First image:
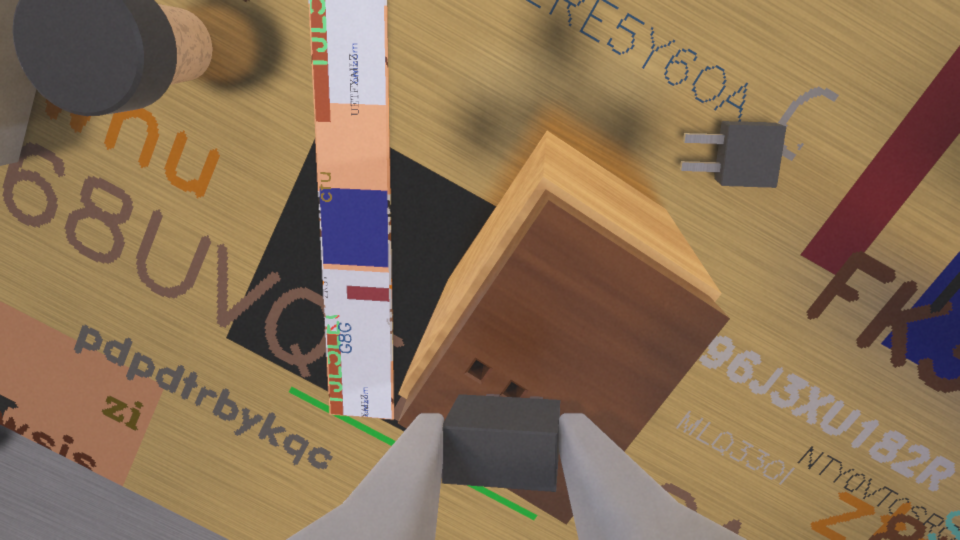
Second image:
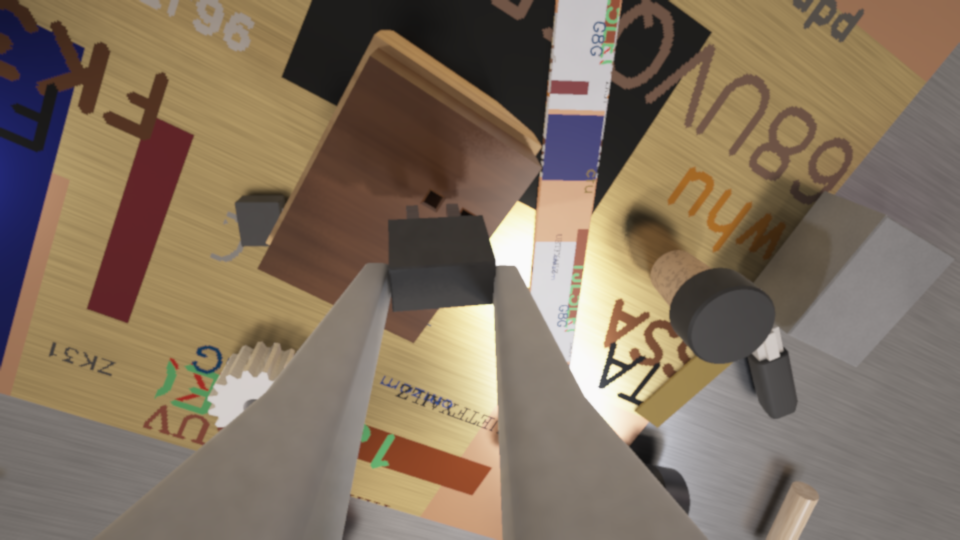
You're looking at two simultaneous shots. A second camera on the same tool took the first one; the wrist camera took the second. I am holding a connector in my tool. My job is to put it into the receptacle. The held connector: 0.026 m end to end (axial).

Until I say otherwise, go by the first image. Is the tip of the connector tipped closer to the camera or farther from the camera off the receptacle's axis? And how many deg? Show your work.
Tip at (514, 401)
20 mm back along its center line: (502, 443)
If it were straight, that would be at (513, 458)
The difference has a component of 13.3 px closer to the camera
At about 5.81 px/mm, that's 13.3 / 5.81 = 2.3 mm
Its back end leans asin(2.3 / 20) = 7° that way, so its tip points farther from the camera
=> 7° farther

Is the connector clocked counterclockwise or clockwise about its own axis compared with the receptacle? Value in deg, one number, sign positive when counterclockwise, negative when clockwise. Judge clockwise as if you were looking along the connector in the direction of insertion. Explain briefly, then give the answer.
Across its tip, its midline runs from (486, 400) to (543, 403)
Matched to the receptacle, that would run from (491, 385) to (538, 417)
So it's rolled about 33° counterclockwise
=> 33

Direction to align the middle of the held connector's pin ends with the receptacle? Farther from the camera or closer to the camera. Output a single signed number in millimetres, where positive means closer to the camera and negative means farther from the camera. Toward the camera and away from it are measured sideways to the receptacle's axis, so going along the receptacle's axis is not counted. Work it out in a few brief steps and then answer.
The first image: tip at (514, 401), receptacle at (496, 382)
The second image: tip at (432, 209), receptacle at (449, 209)
Let g be the gap along the axis, d the offset away from the first image's camera, and s the offset to the right in the first image
s ≈ 3.6 mm
In the first image it looks 3.2 mm out along the axis: 0.41 g + 0.91 d - 0.03 s = 3.2
In the second image it looks -0.2 mm out along the axis: 0.38 g - 0.92 d - 0.06 s = -0.2
Solving: g = 4.2 mm, d = 1.7 mm
=> 1.7

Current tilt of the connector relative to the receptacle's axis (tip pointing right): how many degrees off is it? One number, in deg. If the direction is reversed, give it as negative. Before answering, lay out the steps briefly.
Tip at (514, 401)
20 mm back along its center line: (502, 443)
If it were straight, that would be at (513, 458)
The difference has a component of 11.5 px left
At about 6.46 px/mm, that's 11.5 / 6.46 = 1.8 mm
Its back end leans asin(1.8 / 20) = 5° that way, so its tip points right
=> 5

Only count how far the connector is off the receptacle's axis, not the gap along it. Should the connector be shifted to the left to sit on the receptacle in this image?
Yes

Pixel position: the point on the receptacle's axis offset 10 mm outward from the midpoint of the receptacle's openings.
(494, 405)

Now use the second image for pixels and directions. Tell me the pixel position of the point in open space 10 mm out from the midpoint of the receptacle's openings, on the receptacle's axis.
(450, 229)

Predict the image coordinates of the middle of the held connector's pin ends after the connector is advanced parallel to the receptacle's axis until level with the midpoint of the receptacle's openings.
(432, 201)

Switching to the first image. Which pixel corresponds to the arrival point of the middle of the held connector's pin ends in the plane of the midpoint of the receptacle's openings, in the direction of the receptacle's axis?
(514, 391)

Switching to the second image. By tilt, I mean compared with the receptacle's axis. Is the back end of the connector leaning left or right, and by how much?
Right, 5°

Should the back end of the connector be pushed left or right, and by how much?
Left, 5°
